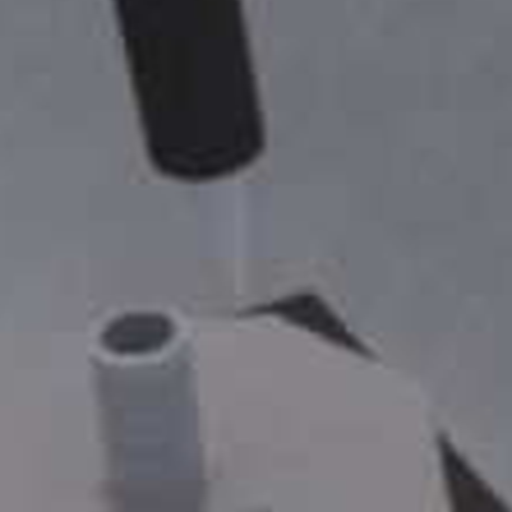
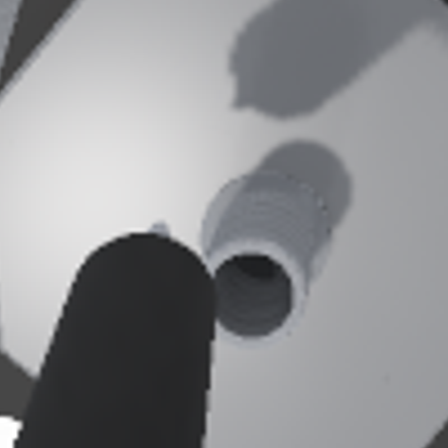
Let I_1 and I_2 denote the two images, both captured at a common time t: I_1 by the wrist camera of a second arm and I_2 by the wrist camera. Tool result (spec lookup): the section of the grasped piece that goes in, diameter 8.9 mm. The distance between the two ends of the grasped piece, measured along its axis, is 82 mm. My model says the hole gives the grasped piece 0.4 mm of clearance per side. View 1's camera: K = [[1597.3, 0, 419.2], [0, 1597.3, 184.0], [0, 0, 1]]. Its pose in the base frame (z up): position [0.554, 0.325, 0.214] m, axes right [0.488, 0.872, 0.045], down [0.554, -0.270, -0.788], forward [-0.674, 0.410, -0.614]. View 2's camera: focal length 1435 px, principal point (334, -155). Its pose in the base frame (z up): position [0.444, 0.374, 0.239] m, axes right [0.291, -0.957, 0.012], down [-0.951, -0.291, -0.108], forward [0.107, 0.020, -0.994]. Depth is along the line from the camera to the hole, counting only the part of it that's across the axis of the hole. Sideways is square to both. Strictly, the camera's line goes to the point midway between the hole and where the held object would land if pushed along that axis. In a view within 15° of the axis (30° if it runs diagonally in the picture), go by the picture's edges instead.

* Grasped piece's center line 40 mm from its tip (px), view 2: (122, 394)
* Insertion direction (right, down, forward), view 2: [0.03, -0.03, 1.00]
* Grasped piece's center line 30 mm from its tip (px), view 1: (194, 82)
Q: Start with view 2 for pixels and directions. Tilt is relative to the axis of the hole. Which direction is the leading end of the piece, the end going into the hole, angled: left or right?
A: left
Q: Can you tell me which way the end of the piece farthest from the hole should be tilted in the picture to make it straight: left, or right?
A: Left
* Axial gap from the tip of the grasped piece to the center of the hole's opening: 5.8 mm
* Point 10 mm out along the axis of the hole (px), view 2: (242, 327)
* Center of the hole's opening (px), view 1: (137, 332)
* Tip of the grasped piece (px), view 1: (237, 291)
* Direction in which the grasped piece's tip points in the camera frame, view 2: [-0.04, -0.07, 1.00]
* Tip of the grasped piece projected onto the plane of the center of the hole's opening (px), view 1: (241, 328)
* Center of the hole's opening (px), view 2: (250, 295)
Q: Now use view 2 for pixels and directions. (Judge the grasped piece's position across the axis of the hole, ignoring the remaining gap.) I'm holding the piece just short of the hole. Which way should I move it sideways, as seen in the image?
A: Right.
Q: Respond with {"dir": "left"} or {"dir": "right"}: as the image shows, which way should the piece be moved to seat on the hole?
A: {"dir": "right"}
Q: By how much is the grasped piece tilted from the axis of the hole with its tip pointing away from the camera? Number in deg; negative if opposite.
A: -1
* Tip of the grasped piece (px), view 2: (160, 229)
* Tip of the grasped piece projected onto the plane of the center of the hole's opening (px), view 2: (167, 214)
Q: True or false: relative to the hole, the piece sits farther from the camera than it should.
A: False
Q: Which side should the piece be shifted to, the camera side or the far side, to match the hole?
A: The far side, 5.3 mm.
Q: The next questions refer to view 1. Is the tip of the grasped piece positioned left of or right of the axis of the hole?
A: Right
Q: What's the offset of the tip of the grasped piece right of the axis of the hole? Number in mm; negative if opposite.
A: 13.0
